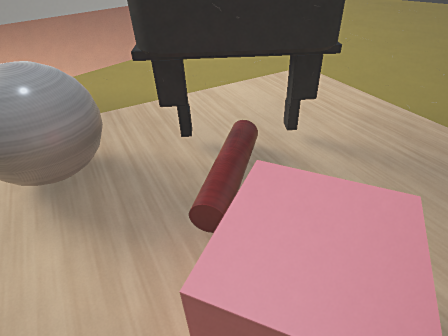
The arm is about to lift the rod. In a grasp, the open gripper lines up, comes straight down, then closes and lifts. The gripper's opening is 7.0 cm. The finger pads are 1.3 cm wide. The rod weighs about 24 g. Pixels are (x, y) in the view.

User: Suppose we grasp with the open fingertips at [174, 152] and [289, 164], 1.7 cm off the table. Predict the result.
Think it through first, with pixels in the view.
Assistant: Way in: clear.
The fingers overlap it by 0.2 cm from their tips.
They meet a corner or a slope.
That's too steep for friction to hold.
Answer: It slips out of the fingers as they lift.
